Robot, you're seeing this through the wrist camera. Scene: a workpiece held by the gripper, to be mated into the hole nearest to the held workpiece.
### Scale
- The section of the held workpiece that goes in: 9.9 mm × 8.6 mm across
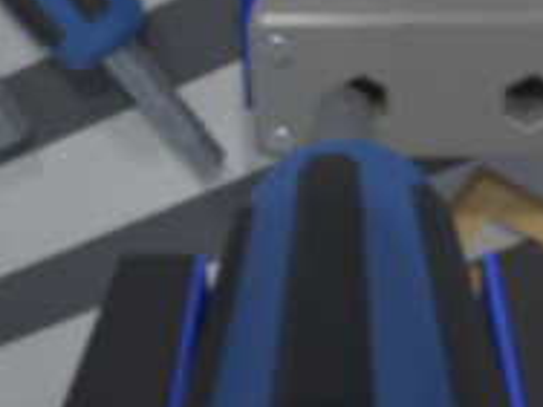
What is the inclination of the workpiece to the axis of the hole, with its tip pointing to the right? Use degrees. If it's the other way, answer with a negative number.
0

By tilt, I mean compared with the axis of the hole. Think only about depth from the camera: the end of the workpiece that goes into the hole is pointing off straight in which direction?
Away from the camera

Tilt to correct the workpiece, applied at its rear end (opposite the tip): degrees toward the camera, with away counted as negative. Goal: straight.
-9°

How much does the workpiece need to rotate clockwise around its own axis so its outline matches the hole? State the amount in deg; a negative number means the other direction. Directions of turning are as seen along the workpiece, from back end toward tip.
0
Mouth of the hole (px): (360, 104)
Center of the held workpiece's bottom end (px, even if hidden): (342, 108)
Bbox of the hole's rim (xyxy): [335, 80, 386, 128]
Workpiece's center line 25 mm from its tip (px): (343, 164)
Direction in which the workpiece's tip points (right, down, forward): [0.00, -0.24, 0.97]
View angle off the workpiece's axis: 20°
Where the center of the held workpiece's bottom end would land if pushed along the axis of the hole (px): (342, 105)
